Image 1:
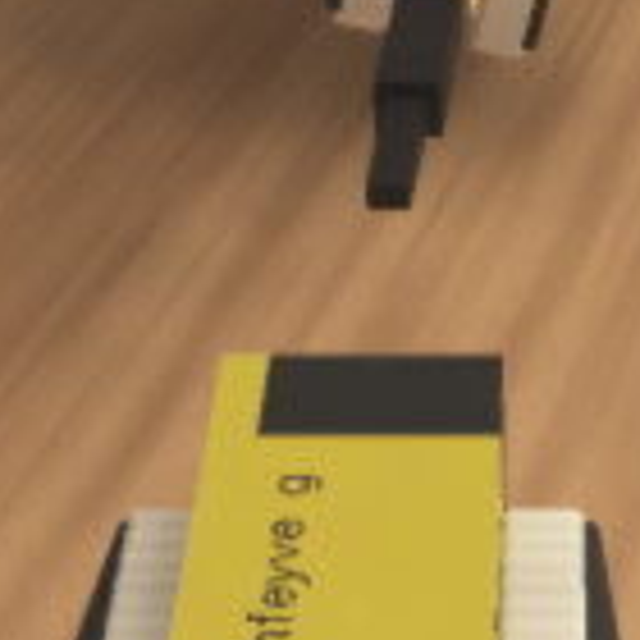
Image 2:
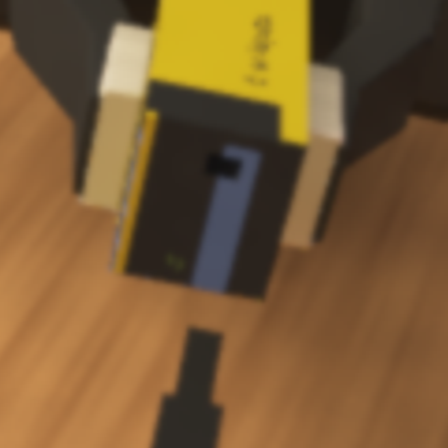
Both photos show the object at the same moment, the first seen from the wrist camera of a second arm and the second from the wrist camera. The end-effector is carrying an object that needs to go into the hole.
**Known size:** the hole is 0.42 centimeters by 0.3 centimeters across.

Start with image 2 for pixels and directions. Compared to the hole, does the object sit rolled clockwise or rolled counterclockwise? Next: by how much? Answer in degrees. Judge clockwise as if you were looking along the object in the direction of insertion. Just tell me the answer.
0°

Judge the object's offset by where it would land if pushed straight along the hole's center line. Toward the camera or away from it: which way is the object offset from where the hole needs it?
Away

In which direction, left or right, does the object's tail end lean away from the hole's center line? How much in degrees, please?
left, 3°

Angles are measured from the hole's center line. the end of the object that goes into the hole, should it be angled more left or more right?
left

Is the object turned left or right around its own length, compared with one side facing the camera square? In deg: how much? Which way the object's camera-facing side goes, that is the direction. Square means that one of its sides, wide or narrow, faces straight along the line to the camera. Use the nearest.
Hard to tell from this view: somewhere between 15° left and 17° right. A closer look or another angle would help.
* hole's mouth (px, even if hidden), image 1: x=356, y=406
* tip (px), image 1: x=388, y=197
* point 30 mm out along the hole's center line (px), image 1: x=383, y=173
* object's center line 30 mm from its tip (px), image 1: x=427, y=24
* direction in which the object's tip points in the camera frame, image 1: [-0.06, 0.65, -0.75]
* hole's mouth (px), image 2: x=223, y=166
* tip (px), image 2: x=203, y=338
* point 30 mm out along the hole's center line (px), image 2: x=211, y=310
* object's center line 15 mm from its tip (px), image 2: x=187, y=427
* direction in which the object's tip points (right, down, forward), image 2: [0.06, -0.66, 0.75]
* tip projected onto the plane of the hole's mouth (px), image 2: x=216, y=188
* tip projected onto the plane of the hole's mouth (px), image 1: x=361, y=438
